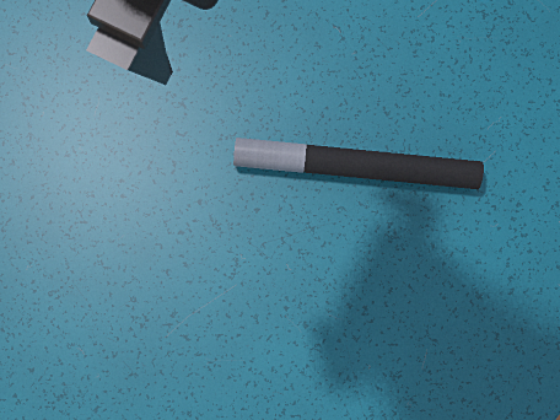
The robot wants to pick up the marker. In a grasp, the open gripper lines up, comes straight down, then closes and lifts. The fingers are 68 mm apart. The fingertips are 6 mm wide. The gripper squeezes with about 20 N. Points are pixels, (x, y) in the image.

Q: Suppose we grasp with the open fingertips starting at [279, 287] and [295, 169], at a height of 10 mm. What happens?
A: A finger hits the marker on the way in.
